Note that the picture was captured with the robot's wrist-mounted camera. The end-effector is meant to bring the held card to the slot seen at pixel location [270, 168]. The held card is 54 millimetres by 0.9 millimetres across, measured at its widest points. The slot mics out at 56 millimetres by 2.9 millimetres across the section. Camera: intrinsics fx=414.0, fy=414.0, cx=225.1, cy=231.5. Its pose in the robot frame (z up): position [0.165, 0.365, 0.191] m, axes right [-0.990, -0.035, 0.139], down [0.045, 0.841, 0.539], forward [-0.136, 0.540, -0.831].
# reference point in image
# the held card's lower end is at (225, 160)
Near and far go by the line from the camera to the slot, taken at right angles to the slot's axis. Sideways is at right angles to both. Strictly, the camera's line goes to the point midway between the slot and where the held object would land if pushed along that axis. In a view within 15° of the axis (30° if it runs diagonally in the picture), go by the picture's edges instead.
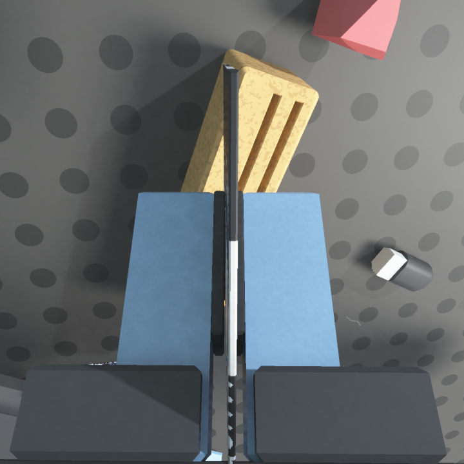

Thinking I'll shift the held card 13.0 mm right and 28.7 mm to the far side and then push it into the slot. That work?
No. Swing the held card's tail end 2.1° right and 12.6° to the far side, pivoting on its leading end. Twist it 19.0° clockwise, as seen from its tail end. Then make that move, and slide it straight in.
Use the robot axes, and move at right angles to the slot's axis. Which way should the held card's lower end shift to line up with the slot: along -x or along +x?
-x
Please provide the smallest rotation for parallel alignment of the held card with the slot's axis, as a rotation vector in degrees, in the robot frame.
[-10, -8, 0]
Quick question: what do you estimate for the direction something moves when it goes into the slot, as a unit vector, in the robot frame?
[0.00, 0.00, -1.00]
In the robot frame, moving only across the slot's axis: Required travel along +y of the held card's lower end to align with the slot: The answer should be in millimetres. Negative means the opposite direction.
19.7
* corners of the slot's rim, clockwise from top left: (295, 101), (302, 103), (249, 225), (243, 223)
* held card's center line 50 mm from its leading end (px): (227, 218)
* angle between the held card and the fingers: 38.9°
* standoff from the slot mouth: 36.8 mm
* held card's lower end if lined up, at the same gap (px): (295, 213)
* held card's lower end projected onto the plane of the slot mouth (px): (211, 121)
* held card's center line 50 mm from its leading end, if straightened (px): (259, 257)
